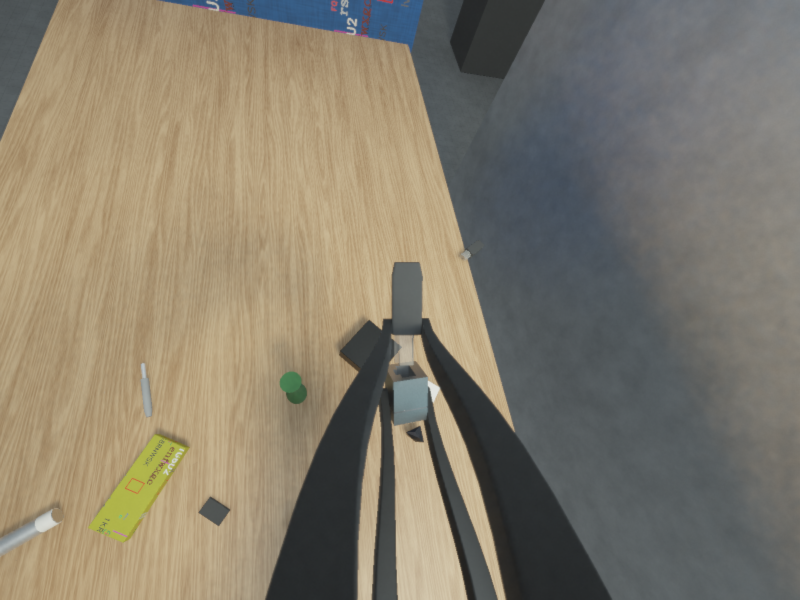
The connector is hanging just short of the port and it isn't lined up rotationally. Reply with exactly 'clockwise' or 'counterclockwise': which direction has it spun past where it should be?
clockwise
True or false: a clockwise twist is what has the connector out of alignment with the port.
True
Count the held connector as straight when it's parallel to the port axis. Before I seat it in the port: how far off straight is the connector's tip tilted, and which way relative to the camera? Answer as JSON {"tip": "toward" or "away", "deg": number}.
{"tip": "toward", "deg": 6}
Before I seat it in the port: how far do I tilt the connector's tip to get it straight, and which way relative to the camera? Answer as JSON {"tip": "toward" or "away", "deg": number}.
{"tip": "away", "deg": 6}
